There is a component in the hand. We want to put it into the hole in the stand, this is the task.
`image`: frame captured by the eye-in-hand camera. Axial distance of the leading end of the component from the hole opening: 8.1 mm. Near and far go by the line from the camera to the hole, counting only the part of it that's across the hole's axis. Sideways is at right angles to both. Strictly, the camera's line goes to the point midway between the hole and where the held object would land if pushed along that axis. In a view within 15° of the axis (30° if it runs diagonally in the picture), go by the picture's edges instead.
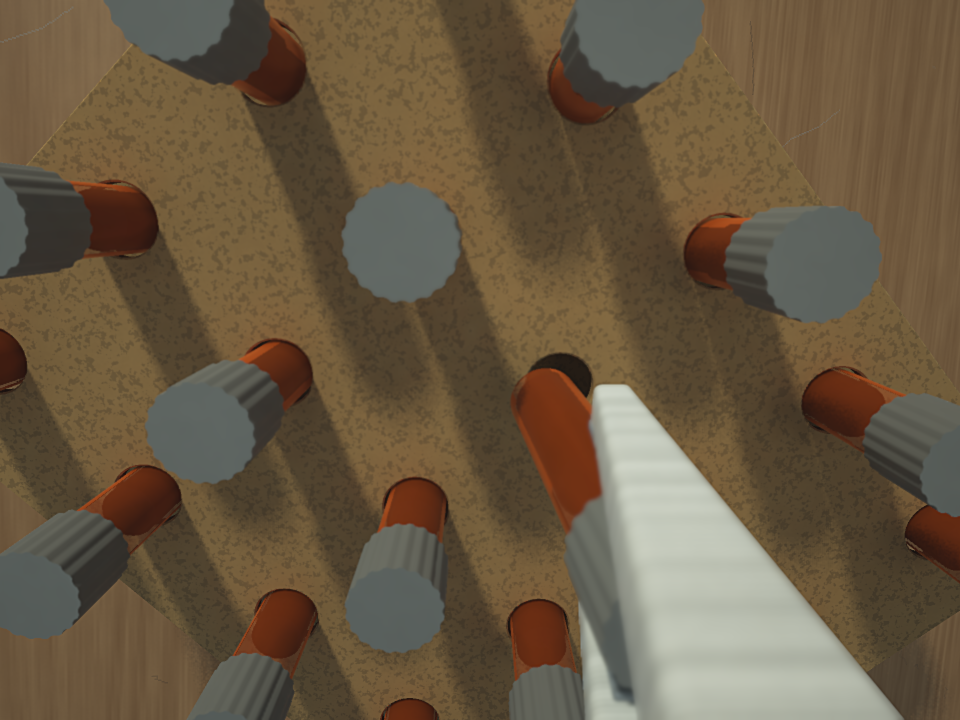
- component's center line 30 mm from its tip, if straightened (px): (567, 465)
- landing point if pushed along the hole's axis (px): (538, 386)
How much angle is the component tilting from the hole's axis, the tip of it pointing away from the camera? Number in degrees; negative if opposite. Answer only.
-5
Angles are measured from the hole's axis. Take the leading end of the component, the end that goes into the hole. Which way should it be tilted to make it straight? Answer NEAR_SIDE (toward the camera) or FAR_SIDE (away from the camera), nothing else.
FAR_SIDE
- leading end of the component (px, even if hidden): (542, 398)
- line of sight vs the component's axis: 25°
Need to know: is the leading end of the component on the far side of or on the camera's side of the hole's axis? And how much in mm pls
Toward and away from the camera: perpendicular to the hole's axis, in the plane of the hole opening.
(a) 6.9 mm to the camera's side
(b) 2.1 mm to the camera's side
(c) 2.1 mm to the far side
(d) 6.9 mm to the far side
b
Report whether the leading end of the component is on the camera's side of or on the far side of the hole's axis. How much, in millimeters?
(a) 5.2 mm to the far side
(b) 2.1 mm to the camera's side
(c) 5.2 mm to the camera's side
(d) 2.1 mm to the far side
b
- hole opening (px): (559, 387)
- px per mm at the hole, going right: 4.9
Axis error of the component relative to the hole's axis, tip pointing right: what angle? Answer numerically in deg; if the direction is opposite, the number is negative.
-4
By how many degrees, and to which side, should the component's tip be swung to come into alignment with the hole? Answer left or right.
4 degrees, right
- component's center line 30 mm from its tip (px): (590, 475)
